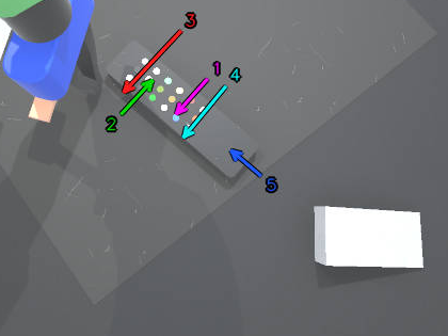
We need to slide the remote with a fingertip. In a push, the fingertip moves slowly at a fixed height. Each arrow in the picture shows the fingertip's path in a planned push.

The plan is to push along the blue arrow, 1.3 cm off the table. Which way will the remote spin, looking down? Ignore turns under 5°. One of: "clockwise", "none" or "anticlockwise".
none
